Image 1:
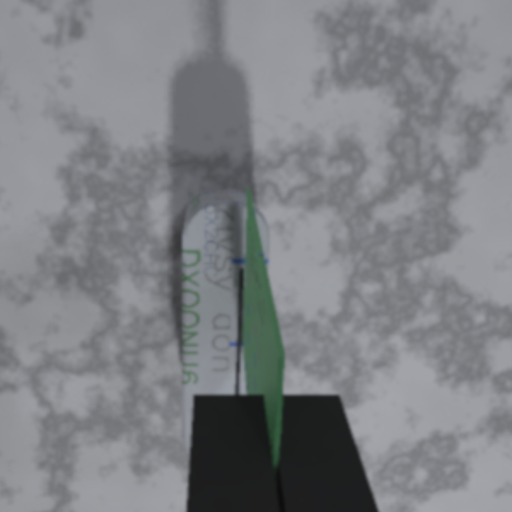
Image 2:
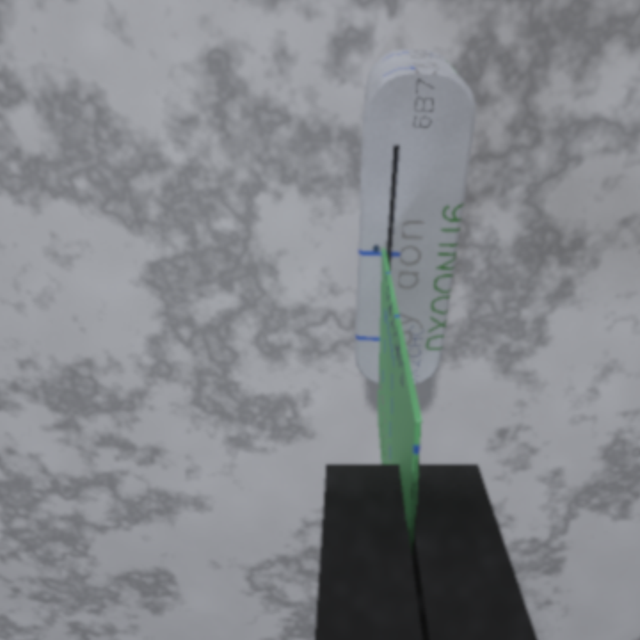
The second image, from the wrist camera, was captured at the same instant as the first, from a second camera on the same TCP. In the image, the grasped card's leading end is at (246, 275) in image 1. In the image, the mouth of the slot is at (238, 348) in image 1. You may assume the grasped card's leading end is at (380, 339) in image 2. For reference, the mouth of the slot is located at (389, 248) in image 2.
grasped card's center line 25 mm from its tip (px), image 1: (250, 315)
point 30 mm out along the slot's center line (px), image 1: (247, 392)
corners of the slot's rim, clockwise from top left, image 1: (239, 270), (244, 270), (238, 420), (233, 420)
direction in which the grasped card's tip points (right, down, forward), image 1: [0.00, -0.43, 0.90]
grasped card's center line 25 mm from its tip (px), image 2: (385, 380)
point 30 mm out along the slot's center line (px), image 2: (392, 302)
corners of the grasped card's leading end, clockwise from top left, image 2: (381, 253), (384, 253), (380, 414), (377, 414)
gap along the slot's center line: 5 mm
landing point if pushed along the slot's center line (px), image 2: (380, 329)
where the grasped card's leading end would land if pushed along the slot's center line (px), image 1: (244, 271)

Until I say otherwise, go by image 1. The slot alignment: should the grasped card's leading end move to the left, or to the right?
left

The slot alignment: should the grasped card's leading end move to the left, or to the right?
left

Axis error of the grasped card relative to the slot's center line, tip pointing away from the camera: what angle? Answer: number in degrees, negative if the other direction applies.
-8

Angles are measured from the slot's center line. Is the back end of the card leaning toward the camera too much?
No

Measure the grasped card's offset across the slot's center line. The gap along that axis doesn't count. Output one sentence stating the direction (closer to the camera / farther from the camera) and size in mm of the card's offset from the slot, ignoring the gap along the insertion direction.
The card is 25 mm closer to the camera.

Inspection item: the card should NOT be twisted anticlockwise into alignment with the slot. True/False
True

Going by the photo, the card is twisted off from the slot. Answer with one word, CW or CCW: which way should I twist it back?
CW

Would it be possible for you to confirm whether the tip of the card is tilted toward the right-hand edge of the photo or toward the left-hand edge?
It is tilted toward the right-hand edge.

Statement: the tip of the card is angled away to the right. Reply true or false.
true

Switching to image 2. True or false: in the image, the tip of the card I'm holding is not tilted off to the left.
False
